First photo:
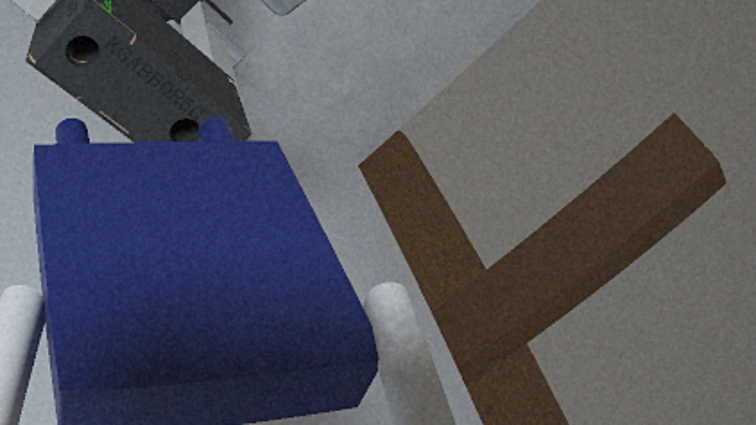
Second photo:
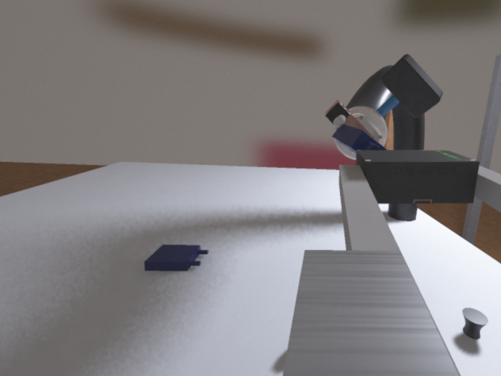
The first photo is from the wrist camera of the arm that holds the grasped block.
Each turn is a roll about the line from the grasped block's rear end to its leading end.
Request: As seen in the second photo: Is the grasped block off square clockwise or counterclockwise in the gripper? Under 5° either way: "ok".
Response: counterclockwise

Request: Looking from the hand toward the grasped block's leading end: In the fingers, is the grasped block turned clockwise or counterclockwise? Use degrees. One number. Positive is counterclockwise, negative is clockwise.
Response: -10

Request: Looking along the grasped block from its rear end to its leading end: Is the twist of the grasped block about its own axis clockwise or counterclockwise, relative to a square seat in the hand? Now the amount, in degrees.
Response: 10° clockwise

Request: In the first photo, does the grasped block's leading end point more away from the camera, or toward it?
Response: away
